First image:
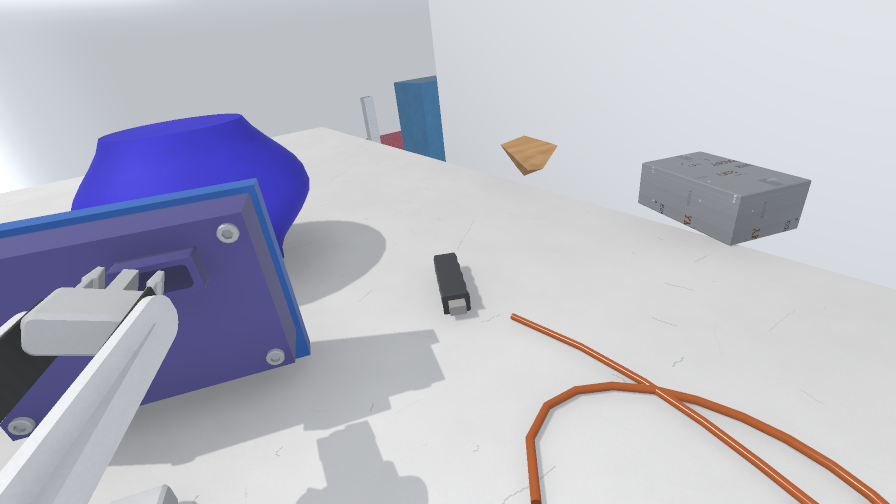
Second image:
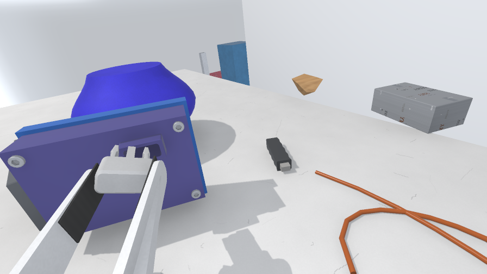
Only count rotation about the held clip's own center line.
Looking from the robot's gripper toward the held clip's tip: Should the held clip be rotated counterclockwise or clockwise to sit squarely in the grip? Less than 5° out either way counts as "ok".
counterclockwise
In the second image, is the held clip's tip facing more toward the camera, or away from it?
away
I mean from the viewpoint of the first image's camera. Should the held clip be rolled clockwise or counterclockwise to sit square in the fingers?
counterclockwise
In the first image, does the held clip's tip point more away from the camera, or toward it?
away
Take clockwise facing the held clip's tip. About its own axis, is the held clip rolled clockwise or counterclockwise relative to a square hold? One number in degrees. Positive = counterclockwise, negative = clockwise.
19
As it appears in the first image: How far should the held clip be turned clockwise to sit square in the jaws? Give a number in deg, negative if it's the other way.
-19
